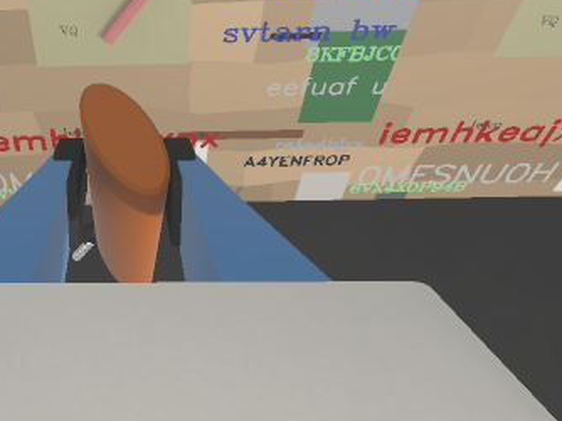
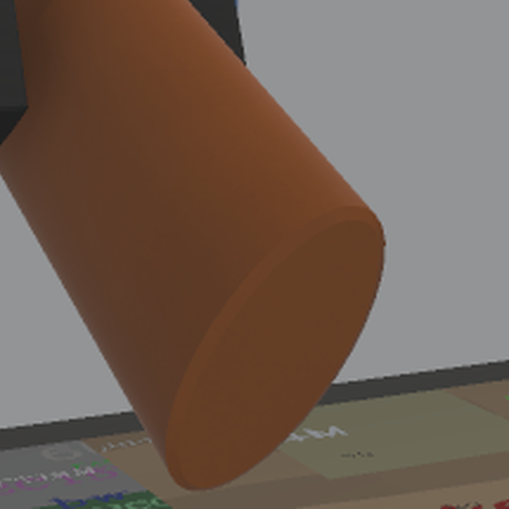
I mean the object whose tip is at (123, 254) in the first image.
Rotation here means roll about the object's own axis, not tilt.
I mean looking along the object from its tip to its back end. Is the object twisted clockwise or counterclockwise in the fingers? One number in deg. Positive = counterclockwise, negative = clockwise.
-29
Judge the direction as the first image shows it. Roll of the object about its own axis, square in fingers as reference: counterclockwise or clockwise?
Counterclockwise
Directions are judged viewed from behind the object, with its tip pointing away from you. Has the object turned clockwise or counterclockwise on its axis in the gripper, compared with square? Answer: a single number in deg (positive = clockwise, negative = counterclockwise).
-29
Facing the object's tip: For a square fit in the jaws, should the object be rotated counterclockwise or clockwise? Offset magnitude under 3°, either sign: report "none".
Counterclockwise
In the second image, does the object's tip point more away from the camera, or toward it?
Toward
